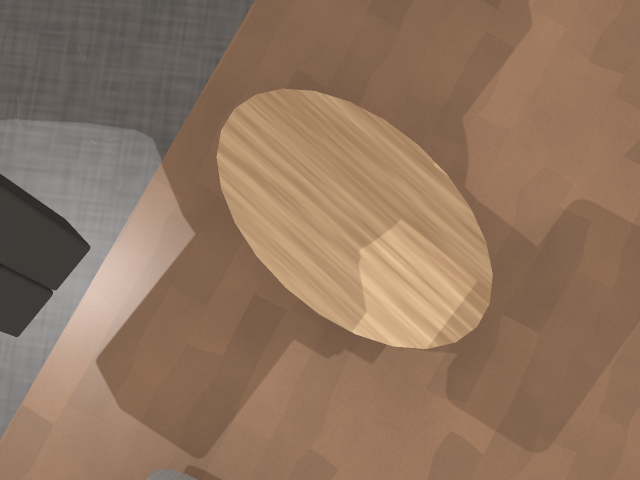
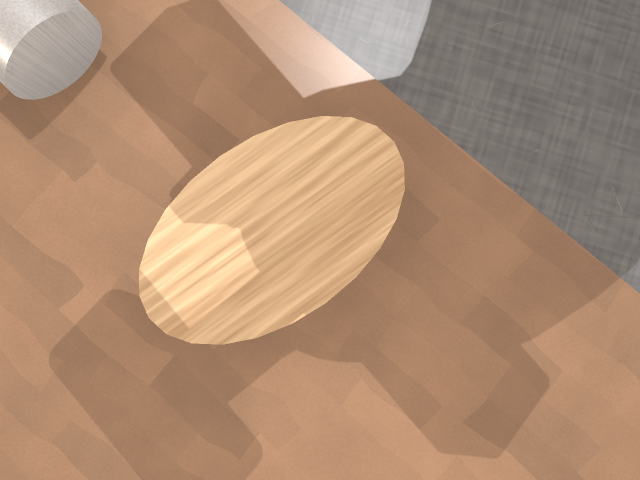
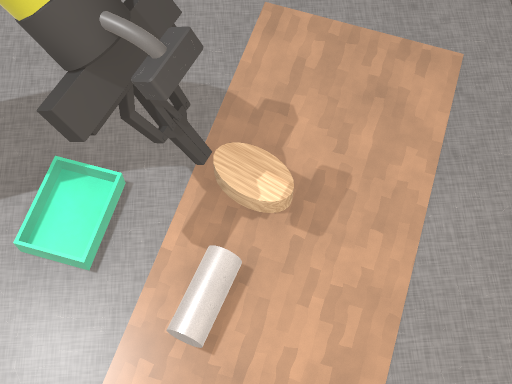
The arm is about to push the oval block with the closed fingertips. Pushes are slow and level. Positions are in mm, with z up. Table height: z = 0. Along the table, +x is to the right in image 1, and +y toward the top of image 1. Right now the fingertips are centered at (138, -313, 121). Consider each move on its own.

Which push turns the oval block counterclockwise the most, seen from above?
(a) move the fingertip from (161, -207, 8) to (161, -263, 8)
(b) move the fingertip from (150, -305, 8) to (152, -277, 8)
(a)
